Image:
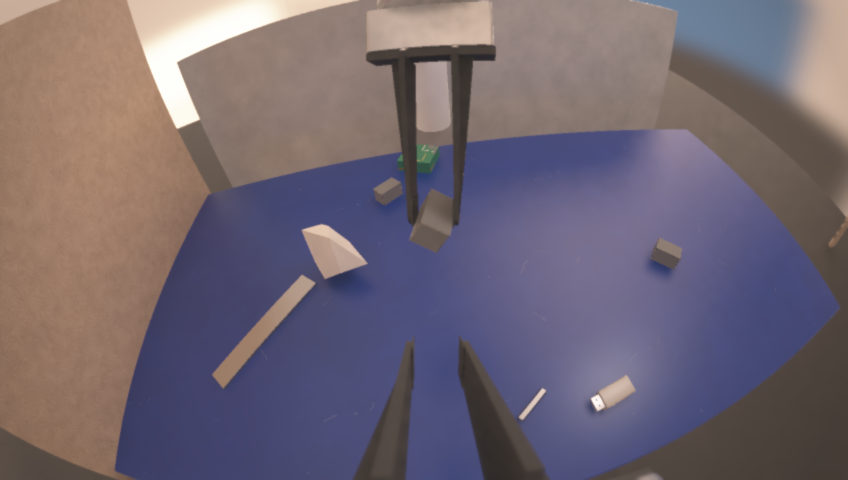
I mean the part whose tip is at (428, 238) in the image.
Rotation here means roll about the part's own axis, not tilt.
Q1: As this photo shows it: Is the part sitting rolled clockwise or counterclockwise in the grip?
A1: clockwise
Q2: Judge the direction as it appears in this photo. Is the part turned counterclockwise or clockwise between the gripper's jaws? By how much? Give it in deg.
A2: clockwise, 29°
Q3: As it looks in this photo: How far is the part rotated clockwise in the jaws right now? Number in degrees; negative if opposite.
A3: 29
